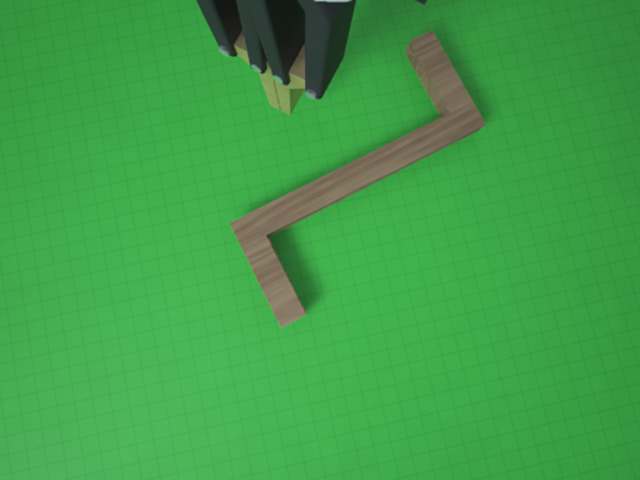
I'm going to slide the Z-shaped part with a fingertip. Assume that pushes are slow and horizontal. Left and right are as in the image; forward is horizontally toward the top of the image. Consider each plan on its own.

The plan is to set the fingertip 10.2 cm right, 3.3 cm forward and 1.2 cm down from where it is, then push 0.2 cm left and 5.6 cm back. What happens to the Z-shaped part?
It slides, and turns clockwise by about 10° (seen from above).

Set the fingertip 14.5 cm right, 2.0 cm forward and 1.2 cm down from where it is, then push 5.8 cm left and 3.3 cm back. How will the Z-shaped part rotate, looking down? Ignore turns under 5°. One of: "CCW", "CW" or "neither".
neither

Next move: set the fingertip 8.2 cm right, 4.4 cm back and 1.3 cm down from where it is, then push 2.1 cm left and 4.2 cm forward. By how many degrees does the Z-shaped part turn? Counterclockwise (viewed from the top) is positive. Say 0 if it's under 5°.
23

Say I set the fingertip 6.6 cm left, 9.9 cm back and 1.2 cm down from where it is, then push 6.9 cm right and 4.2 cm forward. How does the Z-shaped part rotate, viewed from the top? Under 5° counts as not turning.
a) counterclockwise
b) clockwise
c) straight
c

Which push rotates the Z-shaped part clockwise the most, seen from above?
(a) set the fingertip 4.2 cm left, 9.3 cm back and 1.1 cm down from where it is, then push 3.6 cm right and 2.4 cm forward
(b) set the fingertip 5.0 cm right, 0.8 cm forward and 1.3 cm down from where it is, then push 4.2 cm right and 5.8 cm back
(b)

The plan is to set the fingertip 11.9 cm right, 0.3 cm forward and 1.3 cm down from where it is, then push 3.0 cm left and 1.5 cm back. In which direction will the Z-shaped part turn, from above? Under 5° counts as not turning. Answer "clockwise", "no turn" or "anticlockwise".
no turn

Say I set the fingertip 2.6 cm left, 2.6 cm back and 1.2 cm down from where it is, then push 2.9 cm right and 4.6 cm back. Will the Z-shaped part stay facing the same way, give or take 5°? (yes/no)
no

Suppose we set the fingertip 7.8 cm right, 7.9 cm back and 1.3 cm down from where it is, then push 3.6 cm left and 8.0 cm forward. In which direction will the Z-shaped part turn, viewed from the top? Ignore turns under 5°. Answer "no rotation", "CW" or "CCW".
CCW
